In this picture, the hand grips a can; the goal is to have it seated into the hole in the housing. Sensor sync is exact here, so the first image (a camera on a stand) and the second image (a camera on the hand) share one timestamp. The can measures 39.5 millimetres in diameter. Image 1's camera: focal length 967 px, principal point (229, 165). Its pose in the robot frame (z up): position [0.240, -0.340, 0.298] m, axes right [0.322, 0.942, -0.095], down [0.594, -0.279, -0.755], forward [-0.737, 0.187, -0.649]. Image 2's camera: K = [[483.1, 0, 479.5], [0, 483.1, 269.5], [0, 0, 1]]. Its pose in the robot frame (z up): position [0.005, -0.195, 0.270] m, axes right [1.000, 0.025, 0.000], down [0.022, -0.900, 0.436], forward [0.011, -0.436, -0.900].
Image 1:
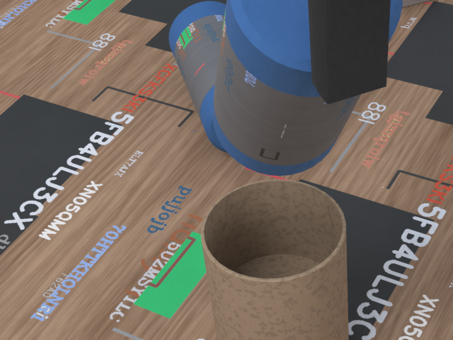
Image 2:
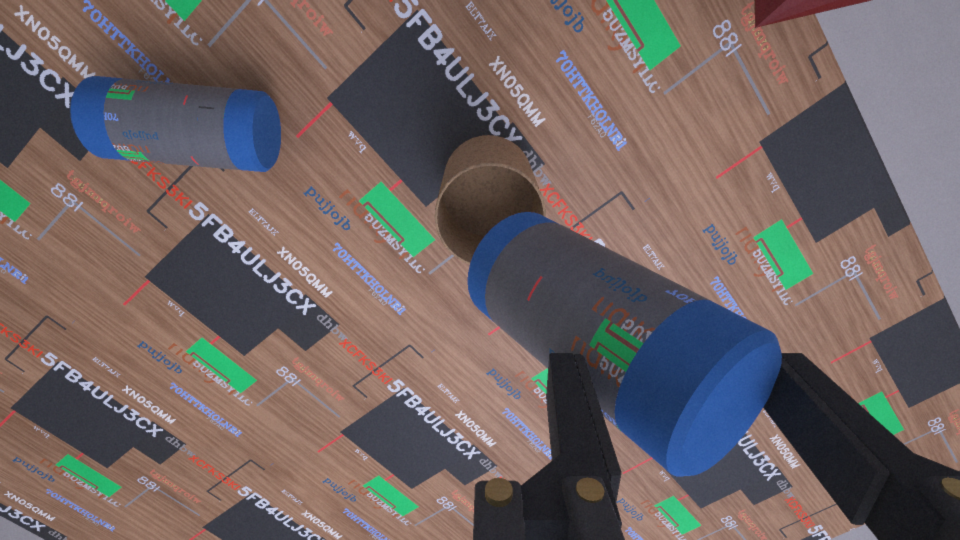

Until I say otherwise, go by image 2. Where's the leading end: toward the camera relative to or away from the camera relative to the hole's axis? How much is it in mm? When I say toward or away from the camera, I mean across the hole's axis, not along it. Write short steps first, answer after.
Image 2: leading end at (512, 263), hole at (490, 218)
Image 1: leading end at (276, 115), hole at (272, 227)
Let g be the gap along the axis, d the offset away from image 2's camera, and s the offset to the right in image 2
s ≈ 6.8 mm
In image 2 it looks 16.2 mm out along the axis: 0.34 g + 0.94 d - 0.04 s = 16.2
In image 1 it looks 33.6 mm out along the axis: 0.71 g - 0.29 d - 0.63 s = 33.6
Solving: g = 52.7 mm, d = -1.5 mm
So: toward, 1.5 mm

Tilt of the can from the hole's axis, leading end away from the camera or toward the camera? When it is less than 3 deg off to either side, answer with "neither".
toward

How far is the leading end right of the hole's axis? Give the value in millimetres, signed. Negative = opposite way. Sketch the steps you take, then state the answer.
Leading end at (512, 263), hole at (490, 218)
Gap along the axis ≈ 52.5 mm
Pushed straight in, it lands at (505, 214)
Its miss has a component of 15.2 px right
Scale that way ≈ 2.23 px/mm
Offset = 15.2 / 2.23 = 6.8 mm
So: 6.8
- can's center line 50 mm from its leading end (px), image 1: (297, 48)
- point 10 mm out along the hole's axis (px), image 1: (270, 205)
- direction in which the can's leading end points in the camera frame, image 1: [-0.07, 0.30, 0.95]
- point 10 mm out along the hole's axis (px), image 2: (490, 226)
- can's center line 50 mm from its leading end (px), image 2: (620, 336)
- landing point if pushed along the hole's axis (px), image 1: (286, 237)
